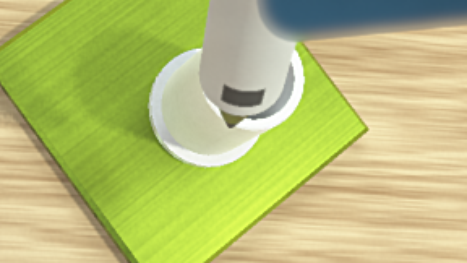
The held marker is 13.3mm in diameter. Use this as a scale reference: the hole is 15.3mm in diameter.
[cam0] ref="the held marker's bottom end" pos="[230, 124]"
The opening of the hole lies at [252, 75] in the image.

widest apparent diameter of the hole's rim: 88 px
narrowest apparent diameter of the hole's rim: 82 px
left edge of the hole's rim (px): [210, 74]
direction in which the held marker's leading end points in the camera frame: [-0.06, 0.50, 0.86]
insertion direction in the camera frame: [-0.23, 0.33, 0.92]
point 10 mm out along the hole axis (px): [268, 65]
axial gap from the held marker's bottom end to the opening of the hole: 8.4 mm
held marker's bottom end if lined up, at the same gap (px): [265, 67]
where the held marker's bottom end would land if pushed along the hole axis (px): [218, 131]
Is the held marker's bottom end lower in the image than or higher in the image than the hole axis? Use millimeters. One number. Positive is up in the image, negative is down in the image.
-9.9
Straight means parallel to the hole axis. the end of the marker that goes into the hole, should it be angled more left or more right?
left
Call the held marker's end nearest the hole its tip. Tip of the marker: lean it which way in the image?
Left
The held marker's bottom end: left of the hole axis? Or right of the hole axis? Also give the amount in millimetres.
left, 6.2 mm
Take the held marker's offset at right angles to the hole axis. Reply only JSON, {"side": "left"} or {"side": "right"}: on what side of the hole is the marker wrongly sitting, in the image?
{"side": "left"}
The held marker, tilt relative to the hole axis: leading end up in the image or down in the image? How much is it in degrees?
down, 10.6°
